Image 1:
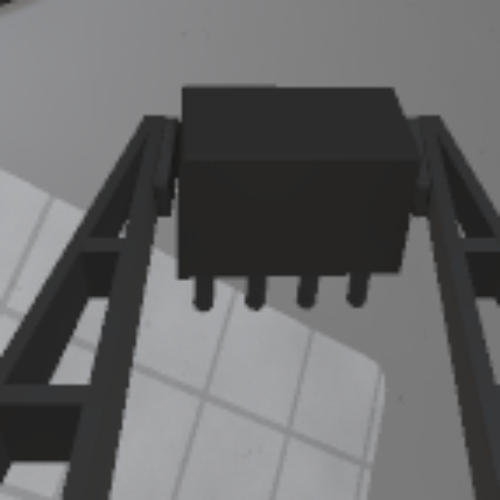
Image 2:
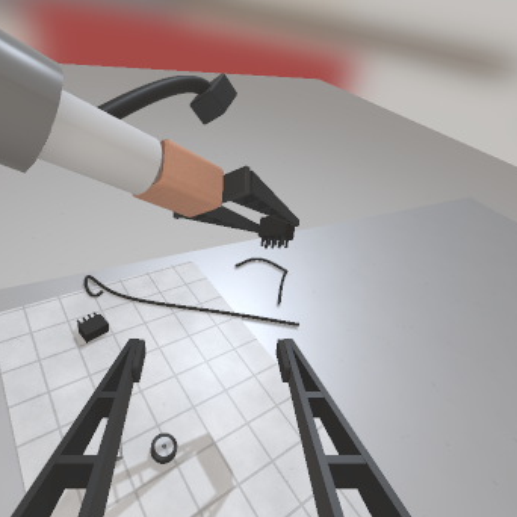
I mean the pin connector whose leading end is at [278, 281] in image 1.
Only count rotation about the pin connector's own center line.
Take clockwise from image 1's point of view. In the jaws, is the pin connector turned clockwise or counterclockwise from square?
counterclockwise
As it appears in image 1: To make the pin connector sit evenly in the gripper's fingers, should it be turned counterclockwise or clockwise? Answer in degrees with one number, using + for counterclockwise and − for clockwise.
-7
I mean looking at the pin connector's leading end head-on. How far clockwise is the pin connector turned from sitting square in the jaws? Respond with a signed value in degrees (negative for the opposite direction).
+7
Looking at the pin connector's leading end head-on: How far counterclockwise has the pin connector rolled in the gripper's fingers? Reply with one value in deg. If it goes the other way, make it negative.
-7
